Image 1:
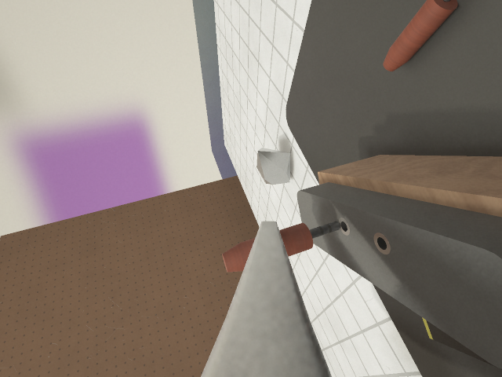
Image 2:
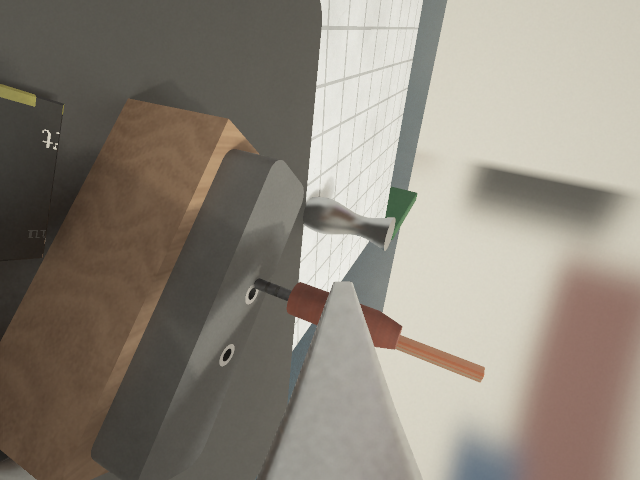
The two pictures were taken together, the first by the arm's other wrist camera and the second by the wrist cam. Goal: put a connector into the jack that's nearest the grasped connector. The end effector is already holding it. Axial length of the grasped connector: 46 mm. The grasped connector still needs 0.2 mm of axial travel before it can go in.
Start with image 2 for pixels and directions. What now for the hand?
Move the connector 3.5 mm toward the bottom of the picture. Then slide it straight in.
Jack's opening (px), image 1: [344, 226]
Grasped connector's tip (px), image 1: [338, 224]
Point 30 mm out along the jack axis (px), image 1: [270, 251]
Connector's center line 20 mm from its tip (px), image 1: [291, 240]
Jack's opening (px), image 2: [251, 293]
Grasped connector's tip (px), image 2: [256, 282]
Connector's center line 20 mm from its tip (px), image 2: [313, 304]
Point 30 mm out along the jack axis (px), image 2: [340, 328]
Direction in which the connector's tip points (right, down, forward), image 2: [-0.90, -0.28, 0.33]
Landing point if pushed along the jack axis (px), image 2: [255, 282]
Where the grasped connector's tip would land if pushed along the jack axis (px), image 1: [338, 224]
